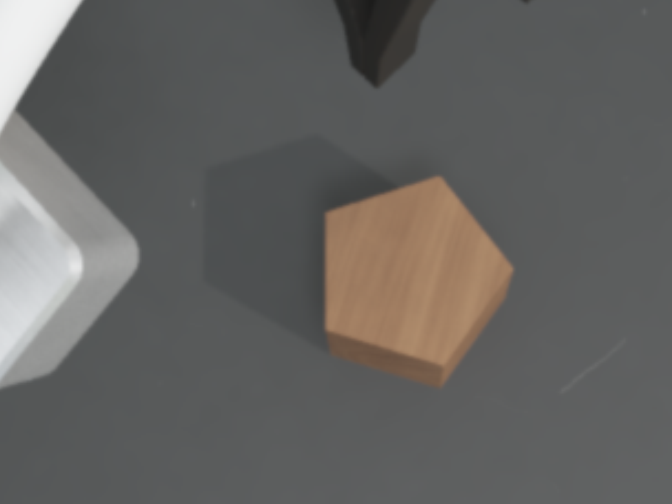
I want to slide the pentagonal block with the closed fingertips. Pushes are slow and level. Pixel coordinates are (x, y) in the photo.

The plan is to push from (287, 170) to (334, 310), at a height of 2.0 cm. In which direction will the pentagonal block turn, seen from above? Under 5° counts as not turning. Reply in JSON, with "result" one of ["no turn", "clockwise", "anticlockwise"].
{"result": "anticlockwise"}
